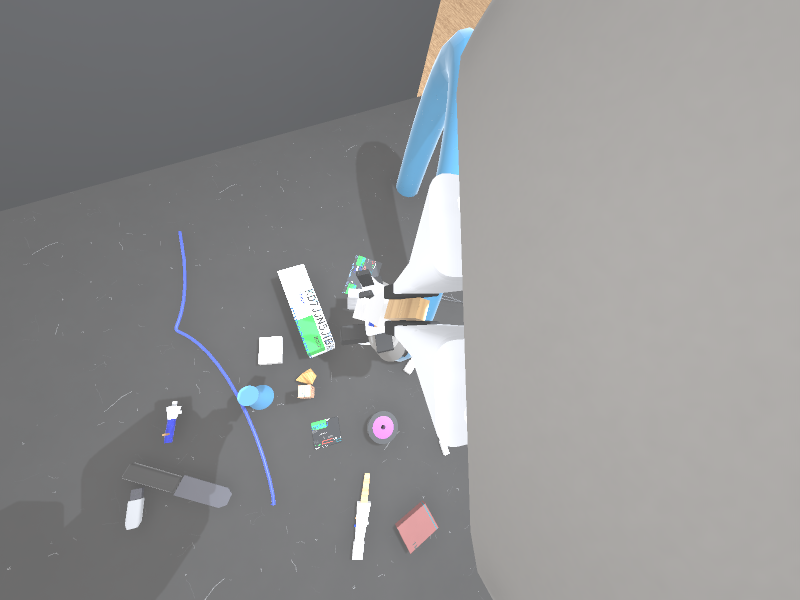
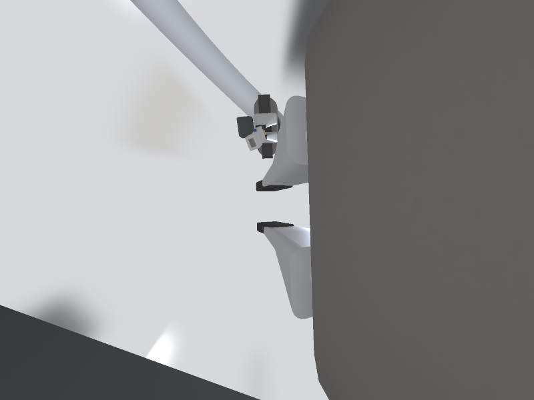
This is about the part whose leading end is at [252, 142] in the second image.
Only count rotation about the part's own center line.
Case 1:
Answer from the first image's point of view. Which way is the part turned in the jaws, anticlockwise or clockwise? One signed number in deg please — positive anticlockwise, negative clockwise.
-17
